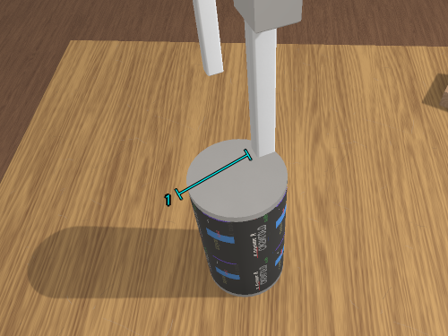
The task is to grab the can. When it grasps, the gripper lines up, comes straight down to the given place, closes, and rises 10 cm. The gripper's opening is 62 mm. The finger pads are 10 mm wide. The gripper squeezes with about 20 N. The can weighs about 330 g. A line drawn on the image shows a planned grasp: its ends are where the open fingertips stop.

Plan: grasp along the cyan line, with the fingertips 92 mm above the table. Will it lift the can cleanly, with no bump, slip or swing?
No
